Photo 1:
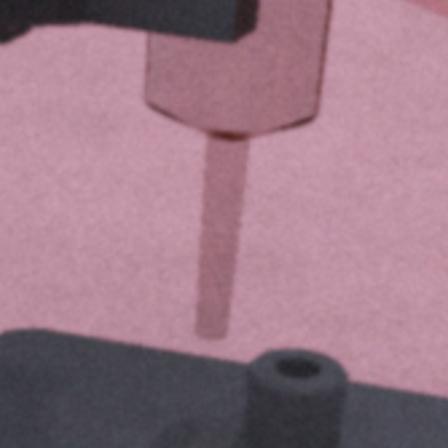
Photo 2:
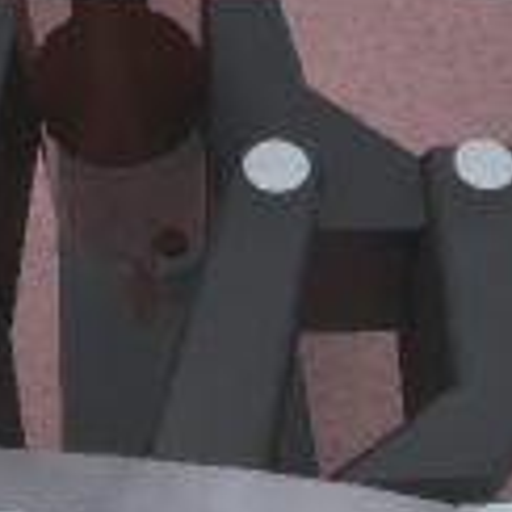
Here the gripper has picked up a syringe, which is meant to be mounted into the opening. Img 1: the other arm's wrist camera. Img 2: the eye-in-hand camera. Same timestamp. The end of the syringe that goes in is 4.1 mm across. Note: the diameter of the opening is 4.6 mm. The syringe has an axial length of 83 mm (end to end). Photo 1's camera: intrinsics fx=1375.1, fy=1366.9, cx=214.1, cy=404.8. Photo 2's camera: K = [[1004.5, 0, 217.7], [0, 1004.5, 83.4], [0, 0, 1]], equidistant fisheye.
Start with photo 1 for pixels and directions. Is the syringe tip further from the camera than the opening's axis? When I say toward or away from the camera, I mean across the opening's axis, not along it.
Yes
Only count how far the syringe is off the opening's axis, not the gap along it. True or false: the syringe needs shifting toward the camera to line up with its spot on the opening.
True
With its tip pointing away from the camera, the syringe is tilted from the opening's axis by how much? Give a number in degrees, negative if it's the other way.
2
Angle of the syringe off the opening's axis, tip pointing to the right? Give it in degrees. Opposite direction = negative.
-1
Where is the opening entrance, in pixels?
(298, 367)
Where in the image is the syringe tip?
(210, 333)
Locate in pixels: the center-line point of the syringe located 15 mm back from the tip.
(223, 193)
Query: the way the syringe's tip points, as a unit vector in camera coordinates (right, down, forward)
[-0.08, 0.87, 0.49]
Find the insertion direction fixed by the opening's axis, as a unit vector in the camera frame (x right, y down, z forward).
[-0.06, 0.88, 0.47]
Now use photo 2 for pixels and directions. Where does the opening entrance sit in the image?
(171, 242)
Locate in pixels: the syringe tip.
(144, 311)
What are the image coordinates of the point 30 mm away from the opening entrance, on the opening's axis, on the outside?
(155, 89)
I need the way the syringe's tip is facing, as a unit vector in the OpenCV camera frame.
[0.00, 0.68, 0.73]
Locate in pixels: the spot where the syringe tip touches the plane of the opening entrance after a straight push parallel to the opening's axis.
(144, 312)
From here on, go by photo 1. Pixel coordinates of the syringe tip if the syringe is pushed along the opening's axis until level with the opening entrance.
(210, 335)
